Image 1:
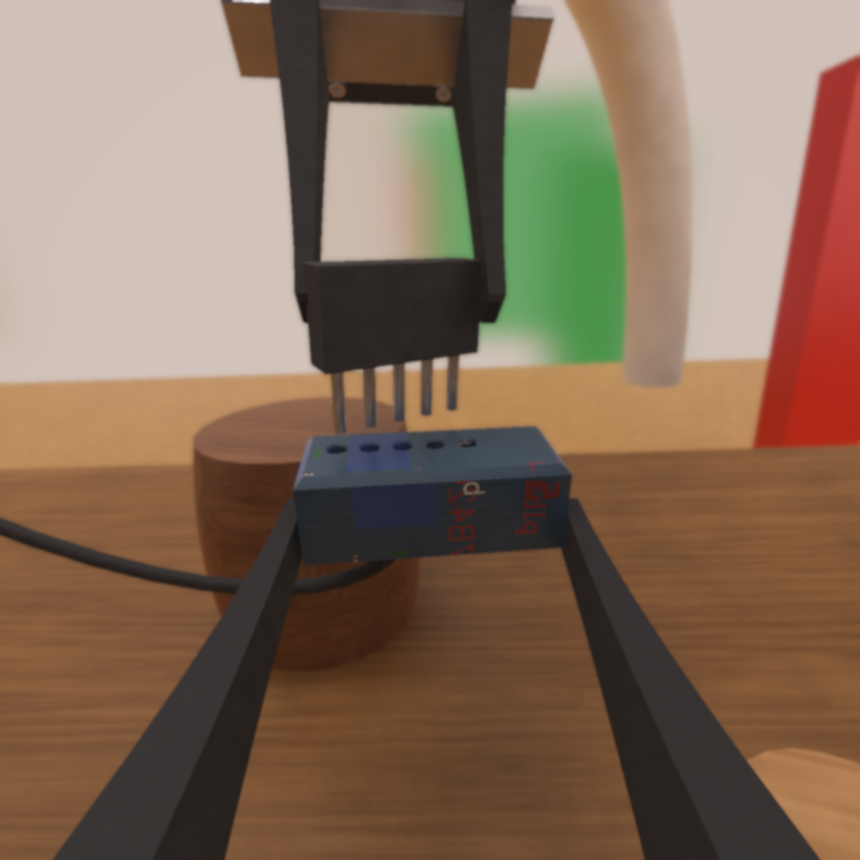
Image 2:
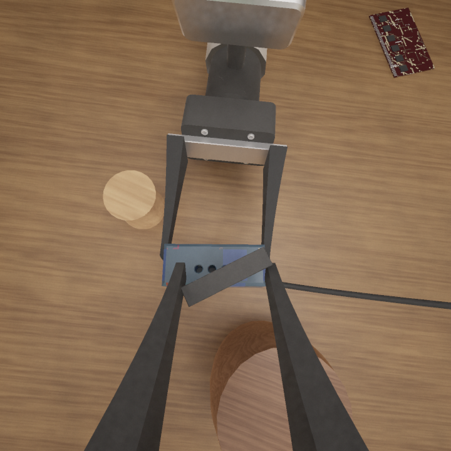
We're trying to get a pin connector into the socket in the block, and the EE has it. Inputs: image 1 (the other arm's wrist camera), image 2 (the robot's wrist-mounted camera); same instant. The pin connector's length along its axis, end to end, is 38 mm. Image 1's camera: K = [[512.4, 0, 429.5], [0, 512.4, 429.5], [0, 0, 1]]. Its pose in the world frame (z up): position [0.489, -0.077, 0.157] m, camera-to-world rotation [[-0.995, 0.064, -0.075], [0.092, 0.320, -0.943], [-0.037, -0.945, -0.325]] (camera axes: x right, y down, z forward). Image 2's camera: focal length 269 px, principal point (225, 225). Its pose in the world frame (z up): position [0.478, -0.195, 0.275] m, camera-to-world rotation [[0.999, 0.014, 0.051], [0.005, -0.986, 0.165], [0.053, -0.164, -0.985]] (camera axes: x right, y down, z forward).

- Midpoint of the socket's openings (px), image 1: (402, 445)
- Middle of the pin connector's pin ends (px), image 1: (399, 419)
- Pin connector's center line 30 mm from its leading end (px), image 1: (398, 298)
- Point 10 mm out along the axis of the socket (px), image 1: (401, 407)
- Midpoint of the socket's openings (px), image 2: (225, 268)
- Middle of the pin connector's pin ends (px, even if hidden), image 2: (226, 279)
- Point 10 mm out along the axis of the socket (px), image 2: (226, 267)
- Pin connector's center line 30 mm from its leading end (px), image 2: (226, 276)
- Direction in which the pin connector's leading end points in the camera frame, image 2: [-0.01, 0.23, 0.97]
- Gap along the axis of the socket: 4 mm
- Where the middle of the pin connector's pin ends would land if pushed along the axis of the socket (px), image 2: (226, 279)
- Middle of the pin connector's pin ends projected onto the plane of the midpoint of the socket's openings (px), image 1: (399, 434)

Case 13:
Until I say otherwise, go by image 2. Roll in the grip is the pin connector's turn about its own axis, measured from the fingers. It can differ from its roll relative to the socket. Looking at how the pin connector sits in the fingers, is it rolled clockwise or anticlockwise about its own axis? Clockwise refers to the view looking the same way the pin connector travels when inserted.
Anticlockwise

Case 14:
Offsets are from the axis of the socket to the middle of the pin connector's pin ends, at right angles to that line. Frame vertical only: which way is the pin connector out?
Toward the bottom

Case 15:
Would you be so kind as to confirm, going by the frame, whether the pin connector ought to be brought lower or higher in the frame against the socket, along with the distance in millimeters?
Higher, 6 mm

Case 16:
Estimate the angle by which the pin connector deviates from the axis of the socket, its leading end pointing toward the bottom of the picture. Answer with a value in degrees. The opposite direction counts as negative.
-1

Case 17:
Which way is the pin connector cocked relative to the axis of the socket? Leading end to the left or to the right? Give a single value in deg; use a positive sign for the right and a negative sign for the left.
2

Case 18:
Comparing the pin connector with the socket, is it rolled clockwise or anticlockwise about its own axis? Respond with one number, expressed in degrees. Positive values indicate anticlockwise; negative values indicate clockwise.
26

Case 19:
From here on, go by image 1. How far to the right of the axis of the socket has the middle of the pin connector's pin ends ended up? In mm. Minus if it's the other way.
-1

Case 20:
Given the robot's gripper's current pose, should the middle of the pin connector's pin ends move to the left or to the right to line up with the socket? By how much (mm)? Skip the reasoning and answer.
Right, 1 mm
